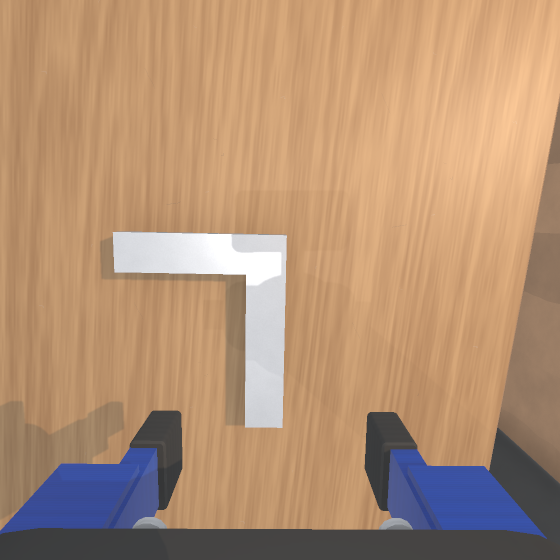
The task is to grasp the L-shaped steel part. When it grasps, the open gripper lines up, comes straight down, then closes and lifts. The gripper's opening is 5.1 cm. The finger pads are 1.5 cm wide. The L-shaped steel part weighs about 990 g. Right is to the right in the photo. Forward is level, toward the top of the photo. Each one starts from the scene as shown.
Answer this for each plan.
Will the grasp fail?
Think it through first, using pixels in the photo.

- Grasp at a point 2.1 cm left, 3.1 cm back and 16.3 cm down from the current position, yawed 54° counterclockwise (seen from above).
Open fingertips: (226, 381) and (267, 325)
Their height above the table: 1.1 cm
Way in: a finger hits the L-shaped steel part at (278, 335).
Answer: Yes

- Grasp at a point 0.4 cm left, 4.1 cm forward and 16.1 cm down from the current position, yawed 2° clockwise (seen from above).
Open fingertips: (231, 251) and (306, 254)
Their height above the table: 1.3 cm
Way in: a finger hits the L-shaped steel part at (229, 239).
Answer: Yes
